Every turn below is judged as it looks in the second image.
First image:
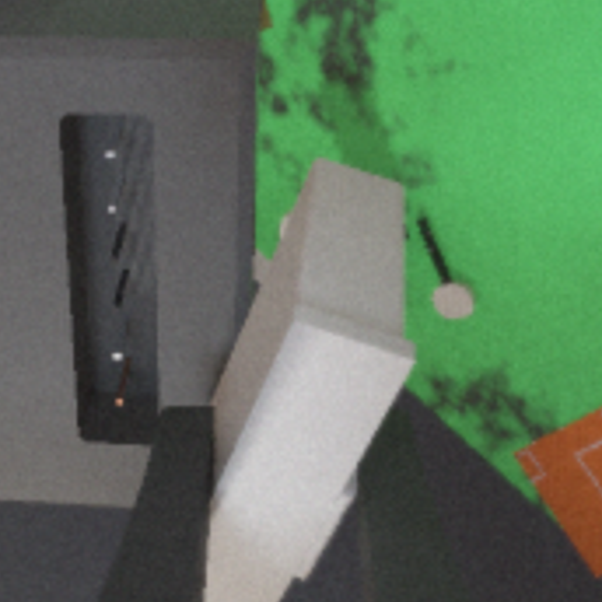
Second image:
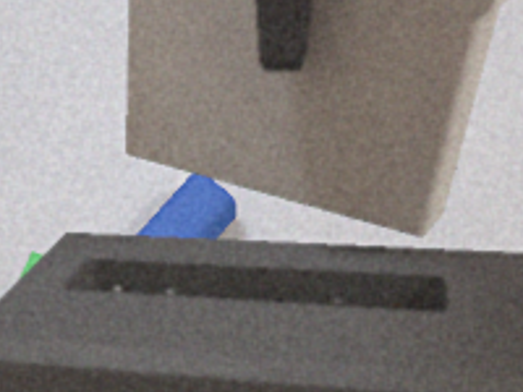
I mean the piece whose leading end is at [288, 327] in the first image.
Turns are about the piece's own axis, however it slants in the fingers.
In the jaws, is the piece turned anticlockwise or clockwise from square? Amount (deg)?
19 deg clockwise
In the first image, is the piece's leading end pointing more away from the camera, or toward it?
away
